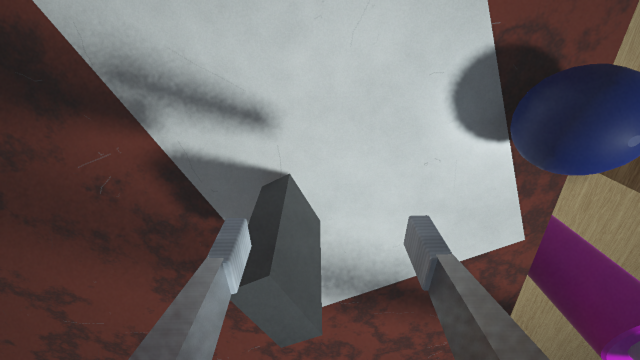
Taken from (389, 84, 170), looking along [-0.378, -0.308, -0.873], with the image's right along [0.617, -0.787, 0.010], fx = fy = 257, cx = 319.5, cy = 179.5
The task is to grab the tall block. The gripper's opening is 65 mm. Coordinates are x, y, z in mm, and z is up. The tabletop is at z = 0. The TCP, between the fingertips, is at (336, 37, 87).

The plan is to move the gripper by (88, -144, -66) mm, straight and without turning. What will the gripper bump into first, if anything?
Nothing

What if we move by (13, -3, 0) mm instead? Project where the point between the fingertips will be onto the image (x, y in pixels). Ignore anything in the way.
(353, 214)

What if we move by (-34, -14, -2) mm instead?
(306, 285)

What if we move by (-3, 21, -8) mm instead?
(284, 199)

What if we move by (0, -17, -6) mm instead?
(355, 240)

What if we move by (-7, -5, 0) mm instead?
(325, 246)

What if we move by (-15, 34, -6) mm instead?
(242, 206)

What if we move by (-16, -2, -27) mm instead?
(310, 218)
